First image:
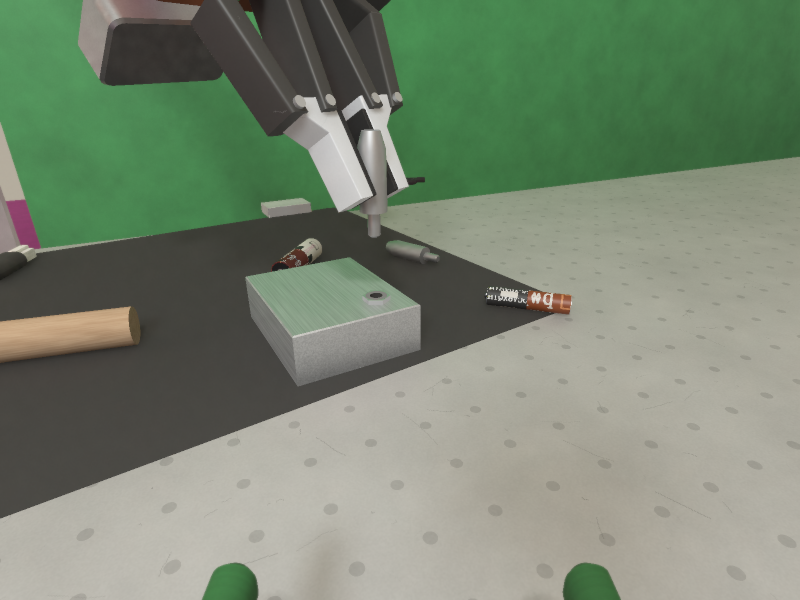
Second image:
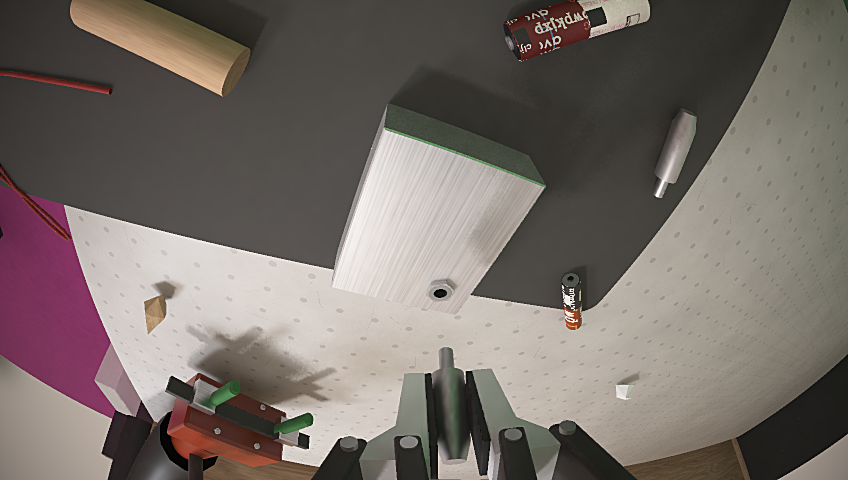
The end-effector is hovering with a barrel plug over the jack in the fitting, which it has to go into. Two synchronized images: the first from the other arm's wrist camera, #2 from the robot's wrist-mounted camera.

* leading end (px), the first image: [374, 236]
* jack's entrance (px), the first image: [376, 295]
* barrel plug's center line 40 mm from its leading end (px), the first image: [371, 139]
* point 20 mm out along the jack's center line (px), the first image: [374, 253]
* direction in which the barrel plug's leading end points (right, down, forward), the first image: [0.01, 0.91, 0.41]
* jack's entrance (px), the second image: [440, 293]
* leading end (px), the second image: [445, 349]
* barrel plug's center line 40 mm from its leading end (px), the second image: [453, 452]
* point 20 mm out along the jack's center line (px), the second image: [443, 332]
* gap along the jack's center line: 27.9 mm
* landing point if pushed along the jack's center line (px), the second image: [440, 293]
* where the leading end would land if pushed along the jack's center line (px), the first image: [376, 295]
